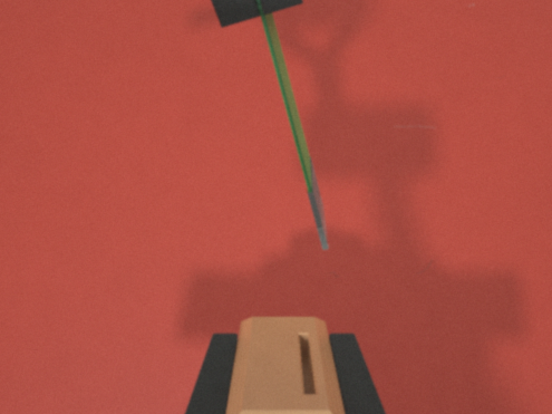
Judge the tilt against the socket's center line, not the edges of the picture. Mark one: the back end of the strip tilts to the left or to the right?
left
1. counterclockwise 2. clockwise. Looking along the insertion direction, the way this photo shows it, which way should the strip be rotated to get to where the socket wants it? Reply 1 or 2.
1
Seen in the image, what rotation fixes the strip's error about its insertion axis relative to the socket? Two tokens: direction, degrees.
anticlockwise 4.5
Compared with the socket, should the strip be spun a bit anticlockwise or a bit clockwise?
anticlockwise
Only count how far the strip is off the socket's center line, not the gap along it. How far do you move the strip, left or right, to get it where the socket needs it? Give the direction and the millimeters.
2 mm left
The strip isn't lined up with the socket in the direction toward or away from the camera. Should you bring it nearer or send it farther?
Nearer
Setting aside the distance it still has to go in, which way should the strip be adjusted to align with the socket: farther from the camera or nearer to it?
Nearer
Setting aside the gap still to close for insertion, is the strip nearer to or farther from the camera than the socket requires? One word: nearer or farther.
farther
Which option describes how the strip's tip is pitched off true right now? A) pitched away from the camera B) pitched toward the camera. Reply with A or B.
A
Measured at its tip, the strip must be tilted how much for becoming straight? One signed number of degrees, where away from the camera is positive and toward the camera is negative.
-12.9°
